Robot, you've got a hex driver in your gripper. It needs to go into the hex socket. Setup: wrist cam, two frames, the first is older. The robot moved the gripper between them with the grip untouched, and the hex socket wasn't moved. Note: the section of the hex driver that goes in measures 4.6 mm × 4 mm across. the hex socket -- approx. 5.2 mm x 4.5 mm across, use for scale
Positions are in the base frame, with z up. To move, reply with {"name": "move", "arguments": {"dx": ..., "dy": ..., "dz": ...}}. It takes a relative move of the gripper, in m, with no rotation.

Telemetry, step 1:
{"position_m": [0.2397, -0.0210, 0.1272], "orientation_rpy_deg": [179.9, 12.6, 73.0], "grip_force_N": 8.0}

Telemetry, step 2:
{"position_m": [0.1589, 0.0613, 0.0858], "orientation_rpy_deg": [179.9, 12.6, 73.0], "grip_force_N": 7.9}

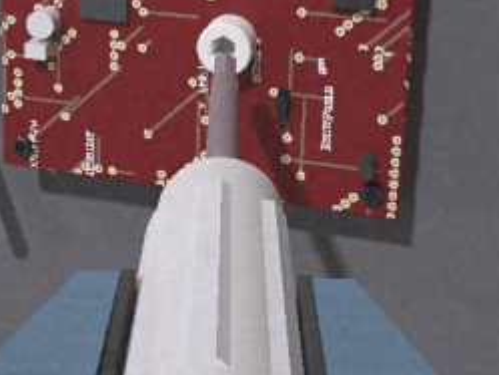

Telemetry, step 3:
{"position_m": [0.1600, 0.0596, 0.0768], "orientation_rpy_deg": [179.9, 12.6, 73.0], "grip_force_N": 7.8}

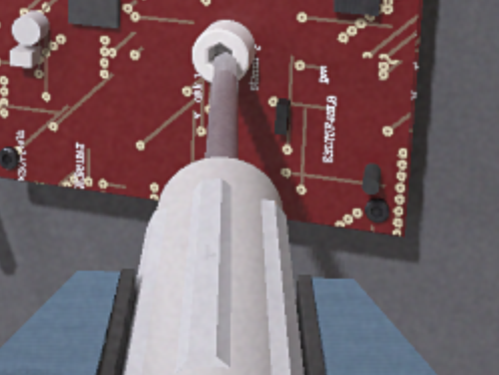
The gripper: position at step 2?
[0.1589, 0.0613, 0.0858]
